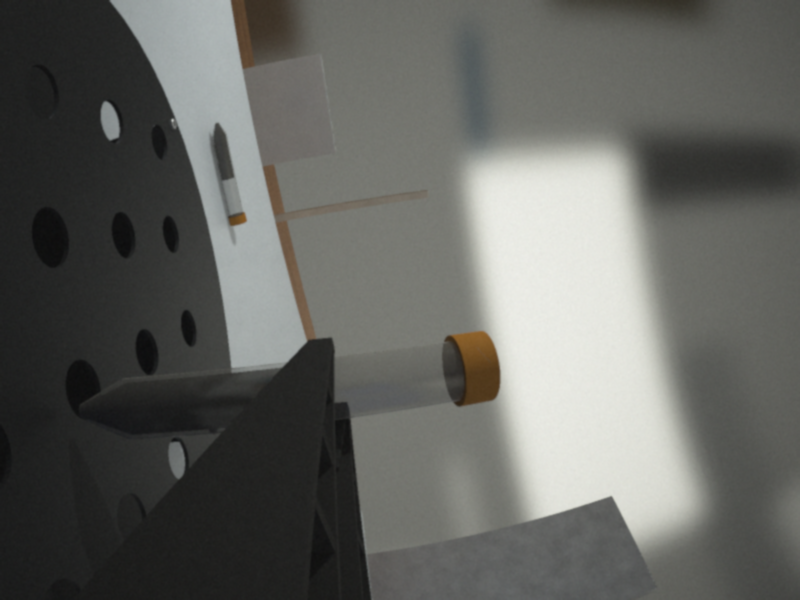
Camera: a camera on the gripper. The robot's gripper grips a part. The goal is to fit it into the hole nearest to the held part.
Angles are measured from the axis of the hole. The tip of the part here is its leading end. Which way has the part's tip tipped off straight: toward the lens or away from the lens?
Toward the lens, by 9°.
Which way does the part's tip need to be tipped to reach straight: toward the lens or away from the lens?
Away from the lens, by 9°.
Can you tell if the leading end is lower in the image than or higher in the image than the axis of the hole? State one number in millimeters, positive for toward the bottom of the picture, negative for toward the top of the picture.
5.8
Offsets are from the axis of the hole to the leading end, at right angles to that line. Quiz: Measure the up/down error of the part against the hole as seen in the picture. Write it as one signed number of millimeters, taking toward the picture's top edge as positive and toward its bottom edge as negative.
-5.8 mm
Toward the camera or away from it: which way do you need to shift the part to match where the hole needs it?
Away
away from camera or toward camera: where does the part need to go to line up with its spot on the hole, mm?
away from camera, 9.4 mm
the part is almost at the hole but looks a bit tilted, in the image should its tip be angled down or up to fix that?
its tip should be angled down.
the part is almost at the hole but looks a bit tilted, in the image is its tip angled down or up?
its tip is angled up.
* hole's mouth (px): (84, 389)
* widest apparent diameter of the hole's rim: 61 px
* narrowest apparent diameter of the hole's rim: 35 px
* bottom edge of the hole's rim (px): (88, 420)
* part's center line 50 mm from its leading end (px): (262, 396)
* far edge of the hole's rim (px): (100, 388)
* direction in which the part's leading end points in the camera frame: [-0.97, 0.11, -0.21]
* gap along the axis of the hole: 5.7 mm
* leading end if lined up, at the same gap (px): (98, 387)
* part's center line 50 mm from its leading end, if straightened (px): (254, 391)
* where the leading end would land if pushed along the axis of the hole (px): (67, 413)
